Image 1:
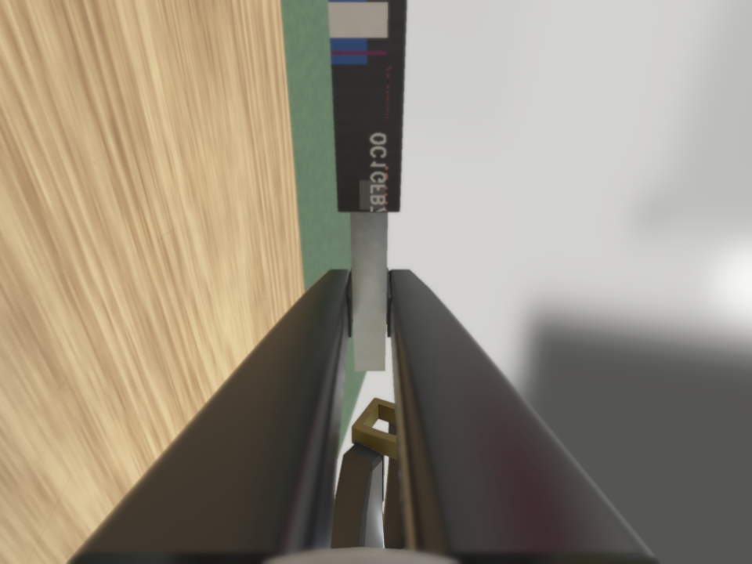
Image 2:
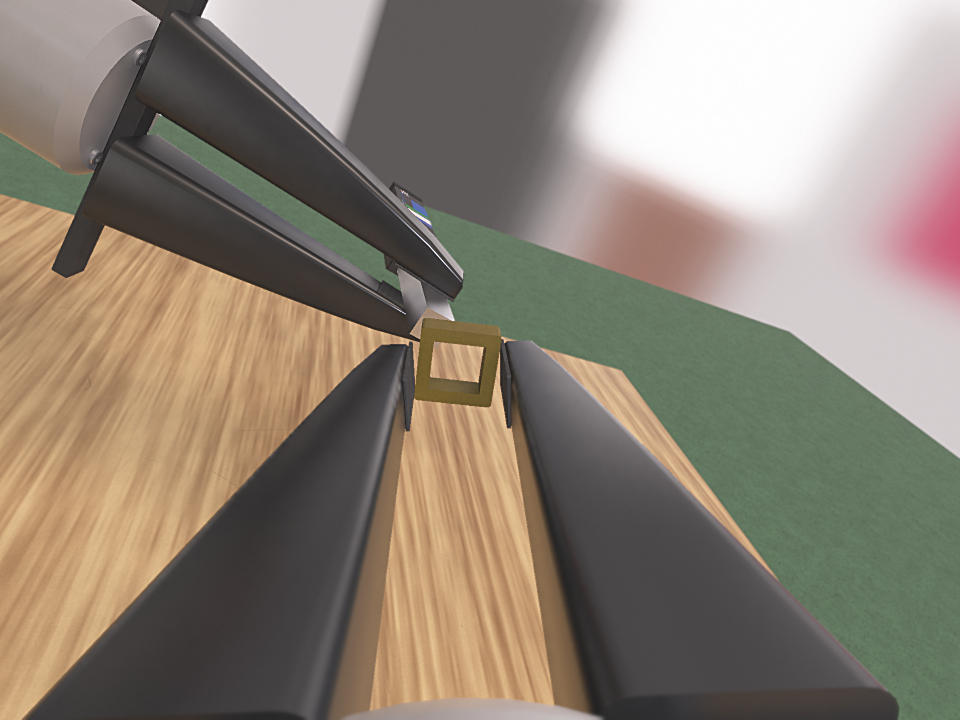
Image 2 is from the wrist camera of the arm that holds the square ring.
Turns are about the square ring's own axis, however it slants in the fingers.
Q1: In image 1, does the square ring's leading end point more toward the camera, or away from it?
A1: Toward

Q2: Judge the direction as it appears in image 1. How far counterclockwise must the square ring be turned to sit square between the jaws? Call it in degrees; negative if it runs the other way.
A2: -9

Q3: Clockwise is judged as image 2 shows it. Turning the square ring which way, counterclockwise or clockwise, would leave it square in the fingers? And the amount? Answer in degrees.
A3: Counterclockwise, 9 degrees

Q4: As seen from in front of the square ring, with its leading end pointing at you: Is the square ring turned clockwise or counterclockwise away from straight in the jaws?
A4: Counterclockwise
